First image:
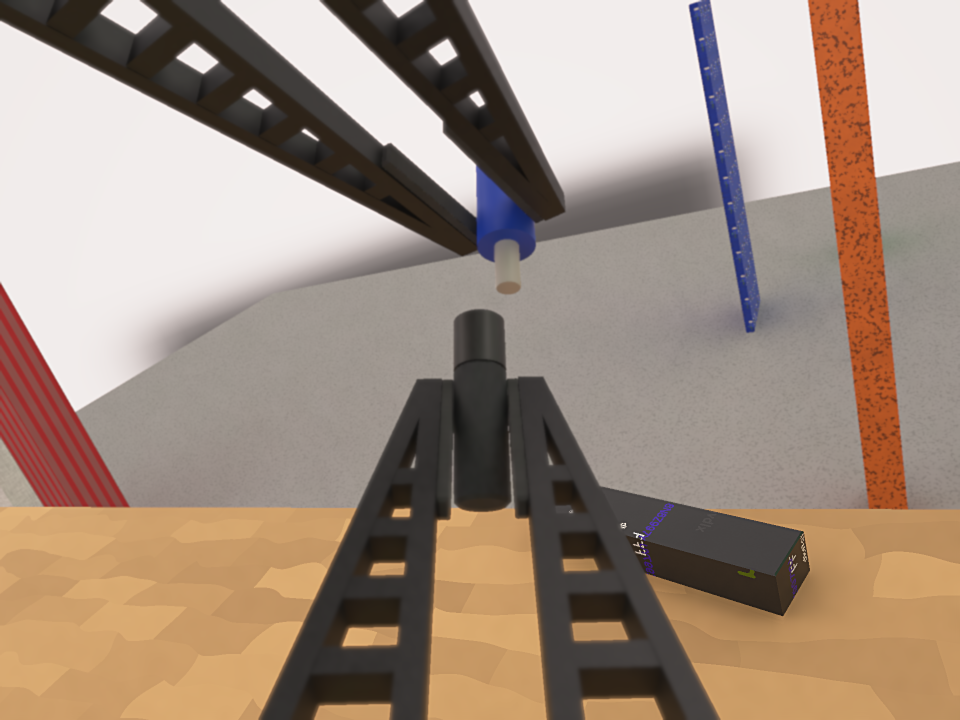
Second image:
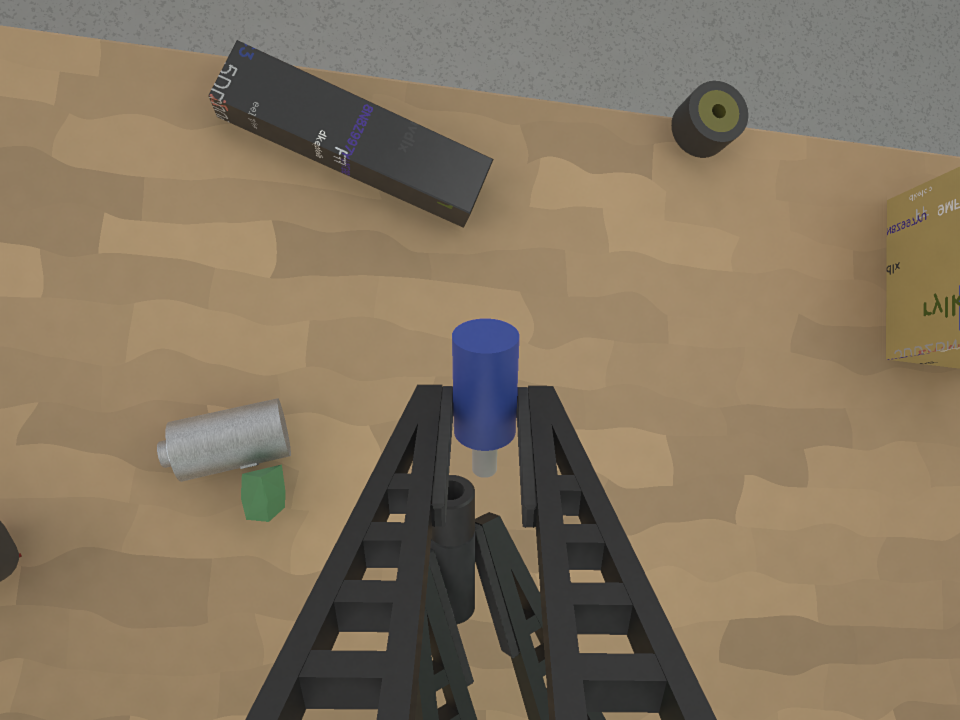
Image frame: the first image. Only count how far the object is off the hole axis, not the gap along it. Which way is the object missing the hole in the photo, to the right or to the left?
It's missing it to the right.
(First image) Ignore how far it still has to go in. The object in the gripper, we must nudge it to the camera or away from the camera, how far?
Away from the camera, 3.2 mm.
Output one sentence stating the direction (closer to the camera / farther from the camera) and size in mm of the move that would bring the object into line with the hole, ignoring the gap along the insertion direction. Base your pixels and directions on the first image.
Move it 3.2 mm farther from the camera.
